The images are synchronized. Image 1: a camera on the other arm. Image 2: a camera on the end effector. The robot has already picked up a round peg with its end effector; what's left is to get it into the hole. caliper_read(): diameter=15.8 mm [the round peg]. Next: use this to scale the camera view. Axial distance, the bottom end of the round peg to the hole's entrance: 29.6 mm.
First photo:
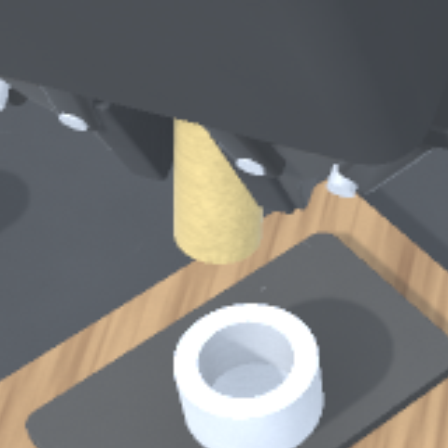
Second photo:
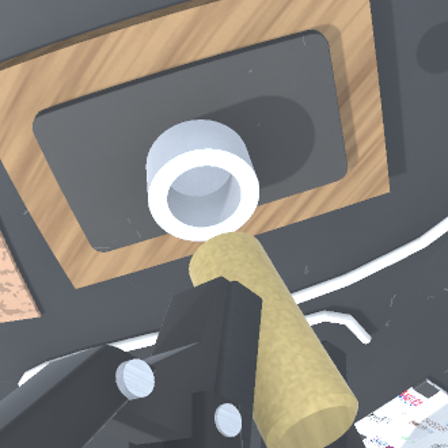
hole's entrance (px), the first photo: (246, 359)
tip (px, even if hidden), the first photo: (217, 238)
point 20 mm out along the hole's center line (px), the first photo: (234, 295)
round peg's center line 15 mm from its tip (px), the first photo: (219, 177)
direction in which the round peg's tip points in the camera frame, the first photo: [-0.16, 0.61, 0.77]
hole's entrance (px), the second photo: (204, 197)
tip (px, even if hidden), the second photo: (224, 258)
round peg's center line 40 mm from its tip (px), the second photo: (308, 417)
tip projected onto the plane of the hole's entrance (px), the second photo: (205, 177)
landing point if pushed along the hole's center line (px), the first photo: (236, 337)

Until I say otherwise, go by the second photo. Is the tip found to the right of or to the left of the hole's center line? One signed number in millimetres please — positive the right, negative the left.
1.4

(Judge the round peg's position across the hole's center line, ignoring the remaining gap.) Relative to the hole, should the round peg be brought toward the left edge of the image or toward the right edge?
It should be brought toward the left edge.

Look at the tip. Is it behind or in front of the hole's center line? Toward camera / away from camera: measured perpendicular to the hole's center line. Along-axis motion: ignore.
in front

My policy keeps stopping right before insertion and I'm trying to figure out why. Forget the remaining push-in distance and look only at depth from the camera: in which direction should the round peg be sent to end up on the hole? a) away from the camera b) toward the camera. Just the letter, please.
a

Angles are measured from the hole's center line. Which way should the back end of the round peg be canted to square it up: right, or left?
It should be canted left.

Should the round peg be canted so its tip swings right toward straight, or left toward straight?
Right

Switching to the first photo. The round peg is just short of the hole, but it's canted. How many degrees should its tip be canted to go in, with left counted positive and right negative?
-8°
